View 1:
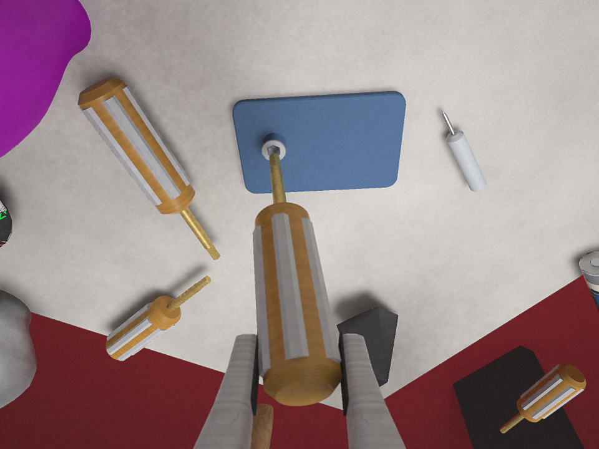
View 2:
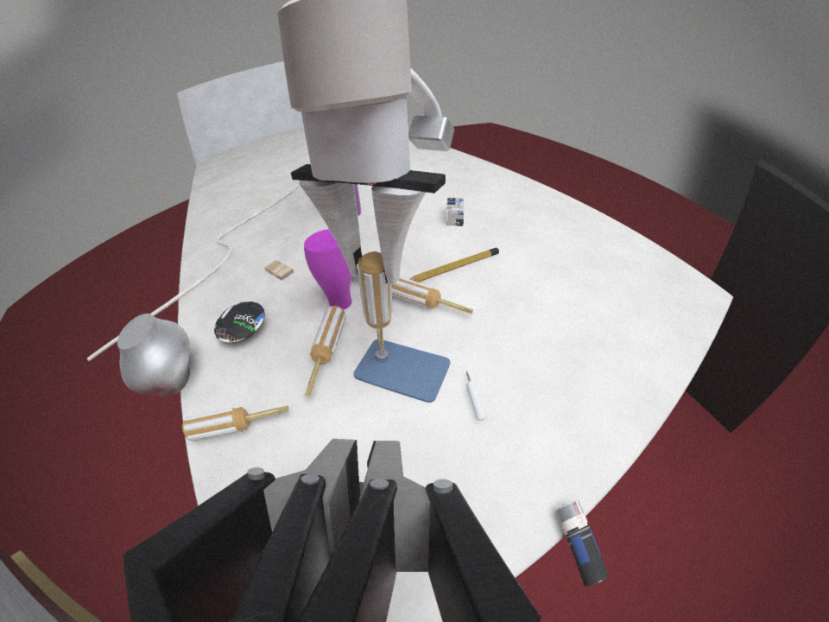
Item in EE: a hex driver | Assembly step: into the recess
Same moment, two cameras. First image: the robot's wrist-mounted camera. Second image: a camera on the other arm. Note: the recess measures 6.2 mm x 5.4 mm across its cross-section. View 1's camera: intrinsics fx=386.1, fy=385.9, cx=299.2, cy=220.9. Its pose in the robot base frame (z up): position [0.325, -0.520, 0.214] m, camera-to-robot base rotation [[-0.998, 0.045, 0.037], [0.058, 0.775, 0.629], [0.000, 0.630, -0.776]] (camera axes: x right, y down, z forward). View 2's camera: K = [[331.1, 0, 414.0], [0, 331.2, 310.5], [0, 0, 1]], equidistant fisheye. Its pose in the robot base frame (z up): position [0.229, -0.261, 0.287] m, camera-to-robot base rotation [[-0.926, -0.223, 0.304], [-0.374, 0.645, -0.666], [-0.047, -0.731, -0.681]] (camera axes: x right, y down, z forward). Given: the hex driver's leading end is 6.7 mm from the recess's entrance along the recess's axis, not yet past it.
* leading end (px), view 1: (274, 157)
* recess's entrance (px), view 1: (273, 151)
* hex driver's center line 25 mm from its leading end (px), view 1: (278, 191)
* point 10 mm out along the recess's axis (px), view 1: (272, 161)
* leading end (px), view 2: (381, 348)
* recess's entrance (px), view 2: (381, 352)
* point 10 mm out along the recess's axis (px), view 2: (380, 345)
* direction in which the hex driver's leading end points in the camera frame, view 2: [-0.03, 0.64, 0.77]
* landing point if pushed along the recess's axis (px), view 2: (382, 352)
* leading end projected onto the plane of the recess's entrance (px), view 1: (274, 150)
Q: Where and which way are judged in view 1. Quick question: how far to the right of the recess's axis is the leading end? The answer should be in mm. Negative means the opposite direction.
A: 0
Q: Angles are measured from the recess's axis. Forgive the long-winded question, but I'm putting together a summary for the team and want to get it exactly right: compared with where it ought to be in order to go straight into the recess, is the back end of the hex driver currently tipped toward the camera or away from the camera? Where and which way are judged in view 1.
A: Away
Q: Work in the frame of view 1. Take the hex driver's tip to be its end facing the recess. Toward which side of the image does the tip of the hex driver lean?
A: Left
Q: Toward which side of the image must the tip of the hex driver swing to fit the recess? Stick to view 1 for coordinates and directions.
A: Right
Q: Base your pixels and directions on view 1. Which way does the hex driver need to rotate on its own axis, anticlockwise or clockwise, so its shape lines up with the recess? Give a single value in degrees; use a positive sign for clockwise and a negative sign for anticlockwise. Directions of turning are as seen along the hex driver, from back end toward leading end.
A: -3
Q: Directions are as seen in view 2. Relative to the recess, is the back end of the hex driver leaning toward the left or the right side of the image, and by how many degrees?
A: Toward the right side, 3 degrees
